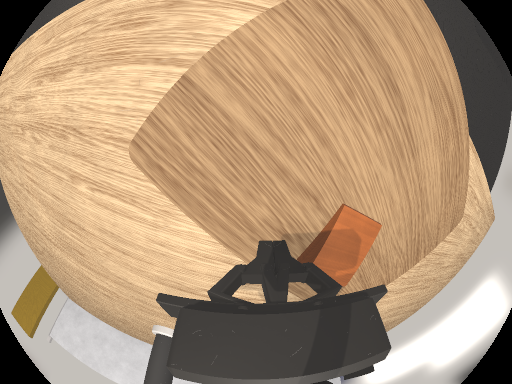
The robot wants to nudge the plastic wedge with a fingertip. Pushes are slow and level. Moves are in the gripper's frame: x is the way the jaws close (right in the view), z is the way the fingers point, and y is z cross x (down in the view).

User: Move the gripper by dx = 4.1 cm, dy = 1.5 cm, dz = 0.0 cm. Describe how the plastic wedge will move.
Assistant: It slides along with almost no turn.

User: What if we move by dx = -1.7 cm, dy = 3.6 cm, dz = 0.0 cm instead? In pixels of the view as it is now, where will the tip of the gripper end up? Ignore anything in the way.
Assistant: [249, 273]

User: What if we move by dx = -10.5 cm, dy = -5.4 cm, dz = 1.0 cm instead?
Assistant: [128, 173]

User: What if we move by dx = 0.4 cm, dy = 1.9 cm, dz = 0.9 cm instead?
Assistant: [274, 253]

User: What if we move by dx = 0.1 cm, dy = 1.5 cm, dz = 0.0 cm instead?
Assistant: [272, 258]

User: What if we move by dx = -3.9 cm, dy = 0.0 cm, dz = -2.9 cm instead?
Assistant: [210, 278]
